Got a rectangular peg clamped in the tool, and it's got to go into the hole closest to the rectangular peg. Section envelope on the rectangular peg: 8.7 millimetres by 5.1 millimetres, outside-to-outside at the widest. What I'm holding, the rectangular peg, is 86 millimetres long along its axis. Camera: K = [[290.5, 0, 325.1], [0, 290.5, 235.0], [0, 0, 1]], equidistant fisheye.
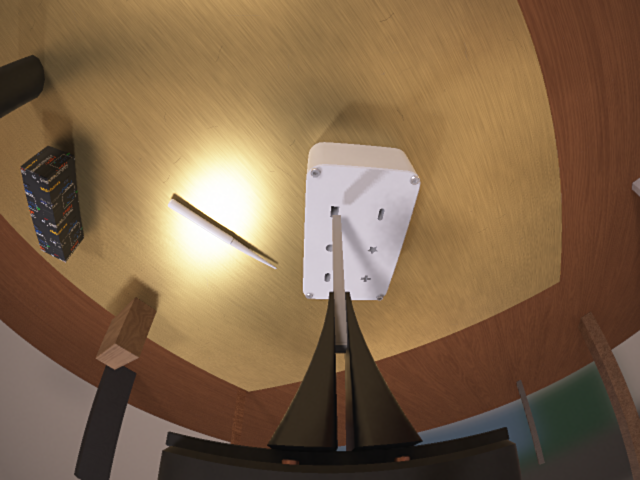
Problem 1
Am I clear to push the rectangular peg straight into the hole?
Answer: Not yet. Tilt the rectangular peg's tail end 2° closer to the camera, pivoting on its tip. Twist it 3° clockwise, as seen from its tail end. Shift the rectangular peg 0.0007 m left and 0.0014 m farther from the camera. Then push it straight in.
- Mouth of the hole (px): (334, 211)
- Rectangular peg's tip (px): (336, 220)
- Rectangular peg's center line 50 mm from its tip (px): (338, 284)
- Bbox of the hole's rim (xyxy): [330, 206, 339, 217]
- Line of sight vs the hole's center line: 35°
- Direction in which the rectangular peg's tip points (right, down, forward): [0.00, -0.67, 0.74]
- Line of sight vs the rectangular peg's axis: 39°
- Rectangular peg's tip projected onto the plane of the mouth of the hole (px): (335, 210)
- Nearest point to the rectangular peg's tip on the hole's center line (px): (335, 222)
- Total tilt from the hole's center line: 2°
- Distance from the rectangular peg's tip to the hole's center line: 0.0016 m
